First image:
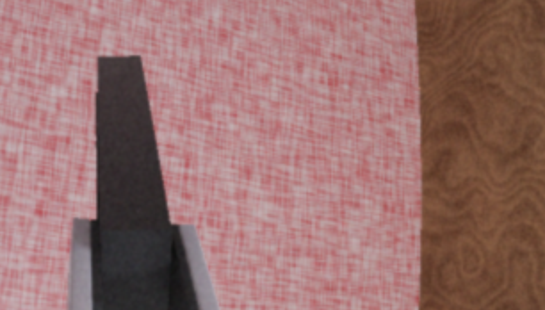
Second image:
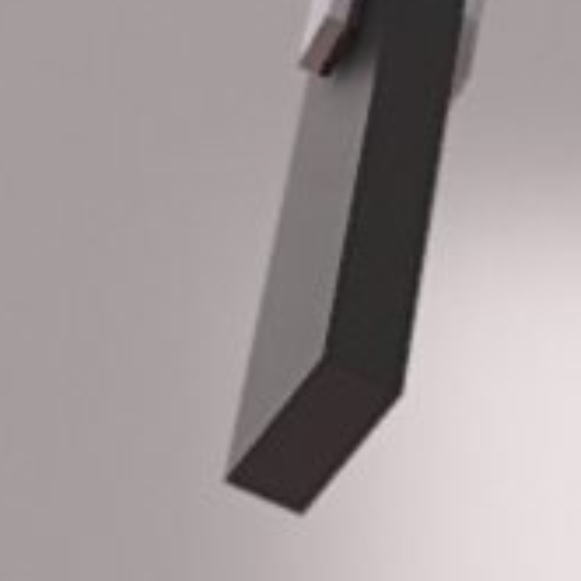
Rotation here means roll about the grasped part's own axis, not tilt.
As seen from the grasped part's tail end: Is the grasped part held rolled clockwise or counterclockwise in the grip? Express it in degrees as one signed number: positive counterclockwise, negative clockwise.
6

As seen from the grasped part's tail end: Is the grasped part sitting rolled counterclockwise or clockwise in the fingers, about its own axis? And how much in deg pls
6° counterclockwise

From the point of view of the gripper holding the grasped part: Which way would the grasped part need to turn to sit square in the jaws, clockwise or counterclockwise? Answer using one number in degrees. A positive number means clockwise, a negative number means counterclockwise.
6

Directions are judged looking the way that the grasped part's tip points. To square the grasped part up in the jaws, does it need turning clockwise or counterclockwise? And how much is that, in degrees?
6° clockwise
